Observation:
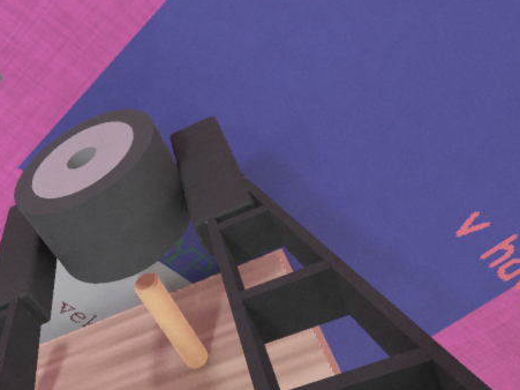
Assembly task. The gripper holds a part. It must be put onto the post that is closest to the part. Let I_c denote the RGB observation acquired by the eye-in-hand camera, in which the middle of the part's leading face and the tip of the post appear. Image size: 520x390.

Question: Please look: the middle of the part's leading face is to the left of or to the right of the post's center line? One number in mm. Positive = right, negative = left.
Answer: 3.5

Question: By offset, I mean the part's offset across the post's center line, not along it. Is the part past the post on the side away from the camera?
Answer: No

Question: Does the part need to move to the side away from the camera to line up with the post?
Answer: Yes

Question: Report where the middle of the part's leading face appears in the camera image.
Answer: [127, 227]

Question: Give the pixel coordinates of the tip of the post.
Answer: [144, 281]

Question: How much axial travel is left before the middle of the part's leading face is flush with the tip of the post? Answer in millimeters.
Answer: 17.3 mm

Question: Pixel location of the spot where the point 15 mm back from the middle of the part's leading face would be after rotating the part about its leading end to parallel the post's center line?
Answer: [94, 177]

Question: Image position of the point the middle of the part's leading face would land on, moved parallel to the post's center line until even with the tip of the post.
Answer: [160, 278]
